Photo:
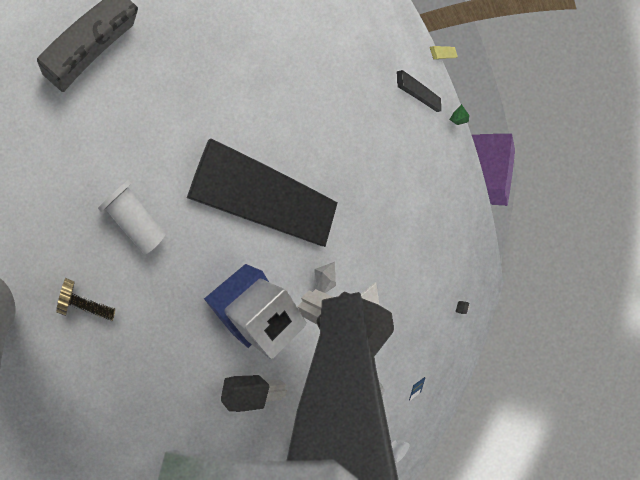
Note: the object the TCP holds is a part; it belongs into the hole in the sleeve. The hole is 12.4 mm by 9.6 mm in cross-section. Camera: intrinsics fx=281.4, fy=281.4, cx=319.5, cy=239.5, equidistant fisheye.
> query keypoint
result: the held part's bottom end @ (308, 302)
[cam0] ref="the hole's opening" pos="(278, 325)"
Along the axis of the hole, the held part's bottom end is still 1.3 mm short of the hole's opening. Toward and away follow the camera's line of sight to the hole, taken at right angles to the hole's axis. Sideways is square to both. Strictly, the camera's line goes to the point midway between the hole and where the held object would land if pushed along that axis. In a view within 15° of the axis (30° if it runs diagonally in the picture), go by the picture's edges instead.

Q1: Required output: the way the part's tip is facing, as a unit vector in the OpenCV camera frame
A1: [-0.70, -0.19, 0.69]

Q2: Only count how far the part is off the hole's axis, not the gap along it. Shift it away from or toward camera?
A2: Toward

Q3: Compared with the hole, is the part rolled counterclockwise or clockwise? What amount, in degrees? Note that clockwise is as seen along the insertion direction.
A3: 2.5 deg clockwise

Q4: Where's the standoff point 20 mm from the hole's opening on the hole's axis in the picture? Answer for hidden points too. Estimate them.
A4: (309, 344)

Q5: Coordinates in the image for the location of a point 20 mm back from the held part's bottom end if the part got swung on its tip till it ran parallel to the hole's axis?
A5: (342, 316)

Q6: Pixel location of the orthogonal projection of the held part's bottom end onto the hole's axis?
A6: (280, 327)

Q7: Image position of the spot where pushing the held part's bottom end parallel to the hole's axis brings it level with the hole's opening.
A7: (306, 301)

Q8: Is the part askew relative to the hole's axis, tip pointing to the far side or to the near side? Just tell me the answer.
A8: Near side

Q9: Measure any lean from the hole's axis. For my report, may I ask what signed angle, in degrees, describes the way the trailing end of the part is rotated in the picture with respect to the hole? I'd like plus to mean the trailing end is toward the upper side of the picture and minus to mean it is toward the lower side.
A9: -1.8°

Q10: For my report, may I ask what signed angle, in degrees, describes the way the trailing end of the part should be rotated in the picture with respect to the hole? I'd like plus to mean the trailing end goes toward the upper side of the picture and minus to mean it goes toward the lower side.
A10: +1.8°
